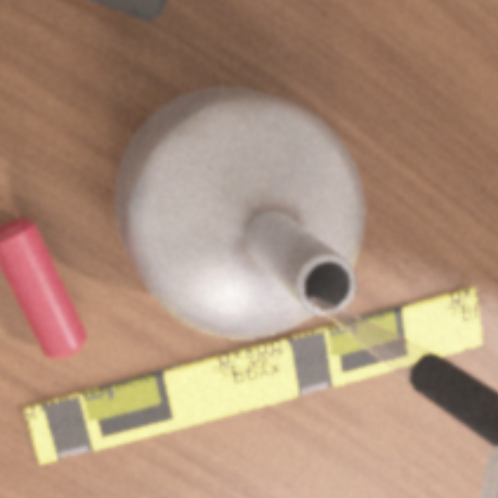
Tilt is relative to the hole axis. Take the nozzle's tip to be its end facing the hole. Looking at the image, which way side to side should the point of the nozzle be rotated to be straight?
Right
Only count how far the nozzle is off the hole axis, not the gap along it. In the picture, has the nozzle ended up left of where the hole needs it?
Yes
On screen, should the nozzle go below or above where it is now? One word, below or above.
above
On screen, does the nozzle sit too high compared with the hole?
No
